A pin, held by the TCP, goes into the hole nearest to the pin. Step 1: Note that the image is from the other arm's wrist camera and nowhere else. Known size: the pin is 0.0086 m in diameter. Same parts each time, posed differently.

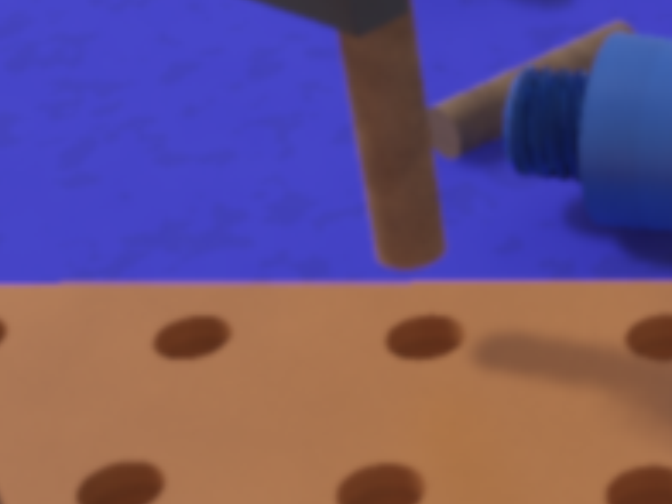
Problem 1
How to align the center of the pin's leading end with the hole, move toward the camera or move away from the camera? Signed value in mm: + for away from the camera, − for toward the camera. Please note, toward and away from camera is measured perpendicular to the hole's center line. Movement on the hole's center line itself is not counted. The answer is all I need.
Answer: 0
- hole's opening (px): (425, 337)

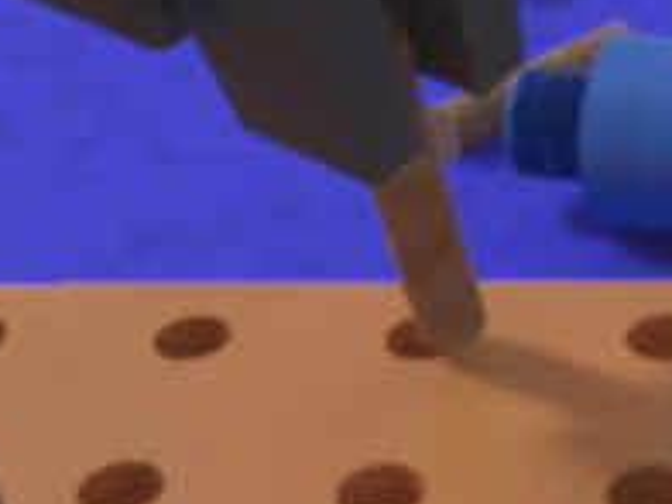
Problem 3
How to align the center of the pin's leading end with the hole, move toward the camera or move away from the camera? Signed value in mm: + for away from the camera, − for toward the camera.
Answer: 4
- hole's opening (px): (425, 337)
